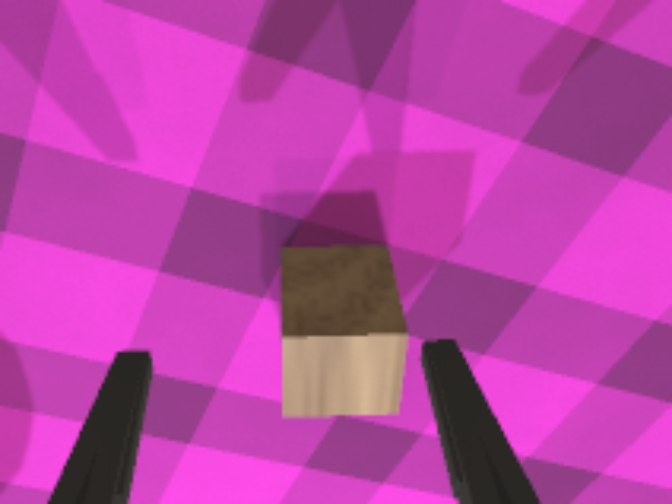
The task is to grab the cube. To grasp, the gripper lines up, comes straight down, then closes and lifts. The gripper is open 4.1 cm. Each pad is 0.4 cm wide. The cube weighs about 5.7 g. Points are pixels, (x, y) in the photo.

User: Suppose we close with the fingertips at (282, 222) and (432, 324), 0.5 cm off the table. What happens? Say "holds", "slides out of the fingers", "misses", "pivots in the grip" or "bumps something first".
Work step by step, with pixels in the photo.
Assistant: Way in: clear.
The fingers overlap it by 1.7 cm from their tips.
They meet a corner or a slope.
That's too steep for friction to hold.
Answer: slides out of the fingers
